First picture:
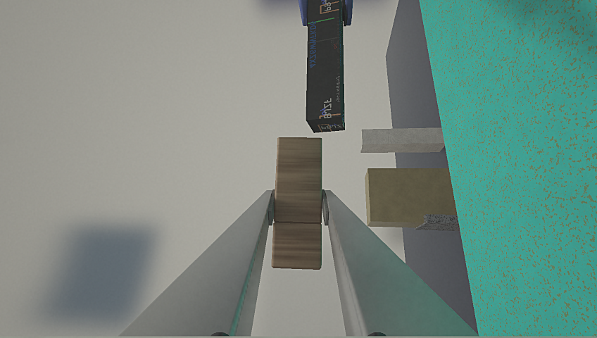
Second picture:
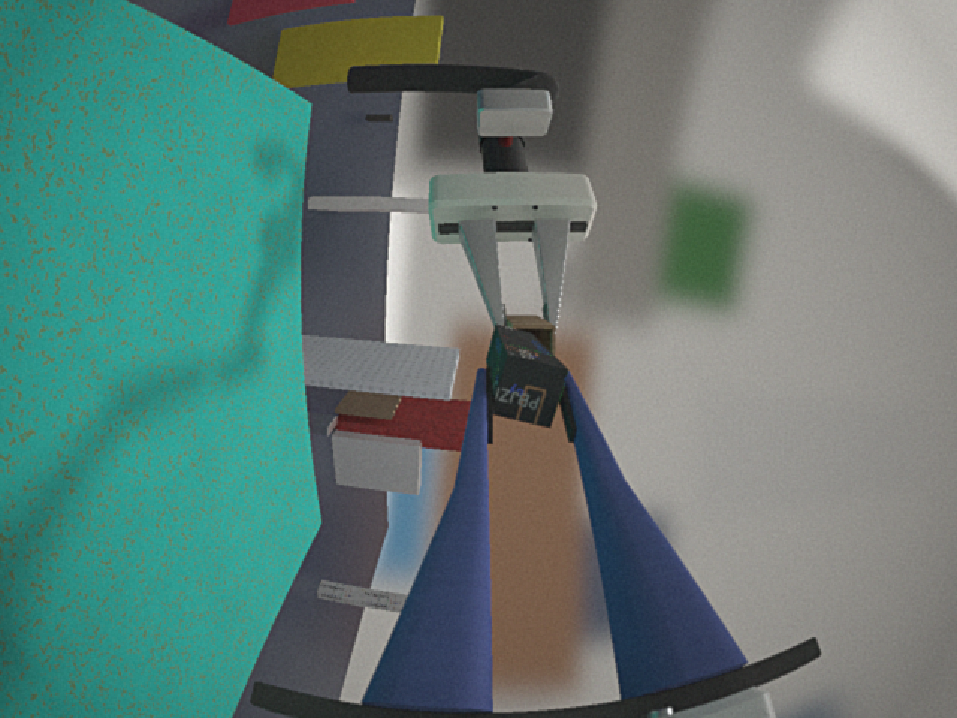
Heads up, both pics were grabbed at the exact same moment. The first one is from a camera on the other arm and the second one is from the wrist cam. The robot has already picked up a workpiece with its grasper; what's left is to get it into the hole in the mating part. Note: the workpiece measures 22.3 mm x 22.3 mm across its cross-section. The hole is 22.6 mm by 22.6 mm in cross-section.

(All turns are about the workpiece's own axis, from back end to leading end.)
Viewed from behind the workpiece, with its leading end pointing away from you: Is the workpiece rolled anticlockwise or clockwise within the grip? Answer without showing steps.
Clockwise
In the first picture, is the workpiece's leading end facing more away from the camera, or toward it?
Toward
